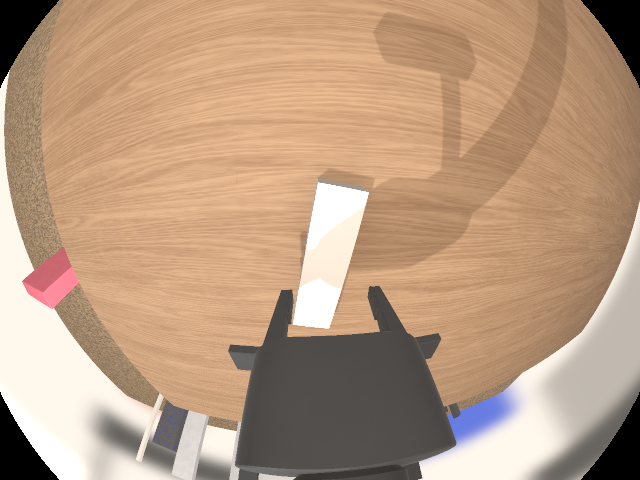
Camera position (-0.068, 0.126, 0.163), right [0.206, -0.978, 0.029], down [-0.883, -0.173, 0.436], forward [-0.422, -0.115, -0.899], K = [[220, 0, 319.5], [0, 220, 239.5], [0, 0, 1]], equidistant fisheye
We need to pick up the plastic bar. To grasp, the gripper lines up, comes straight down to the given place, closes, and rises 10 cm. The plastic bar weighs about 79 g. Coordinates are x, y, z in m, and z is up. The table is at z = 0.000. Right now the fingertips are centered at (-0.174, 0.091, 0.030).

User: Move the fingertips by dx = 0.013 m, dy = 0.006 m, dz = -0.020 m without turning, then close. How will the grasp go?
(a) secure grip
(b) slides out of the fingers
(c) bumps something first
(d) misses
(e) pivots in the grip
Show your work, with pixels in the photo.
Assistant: Open fingertips: (290, 266) and (361, 263)
Their height above the table: 0.010 m
Way in: clear.
The fingers overlap it by 0.008 m from their tips.
Width at the pads: 0.037 m
Once gripped, the pads press on it about 10° from head-on.
Weight: about 79 g
Center of mass: (324, 264), 0.000 m horizontally from the middle of where it's gripped
The pads can hold that.
Answer: a

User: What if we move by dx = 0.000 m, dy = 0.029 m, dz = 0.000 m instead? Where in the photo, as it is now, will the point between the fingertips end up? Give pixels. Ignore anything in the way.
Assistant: (293, 288)

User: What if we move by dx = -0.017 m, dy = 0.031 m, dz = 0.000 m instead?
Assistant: (288, 303)

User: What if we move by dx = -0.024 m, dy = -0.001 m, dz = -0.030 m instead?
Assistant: (323, 292)

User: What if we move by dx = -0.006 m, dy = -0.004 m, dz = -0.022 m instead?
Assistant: (332, 284)

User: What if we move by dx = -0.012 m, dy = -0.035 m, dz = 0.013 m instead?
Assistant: (371, 319)

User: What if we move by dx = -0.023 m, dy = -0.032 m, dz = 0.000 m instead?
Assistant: (360, 317)

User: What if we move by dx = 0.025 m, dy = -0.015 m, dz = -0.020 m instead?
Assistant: (354, 256)
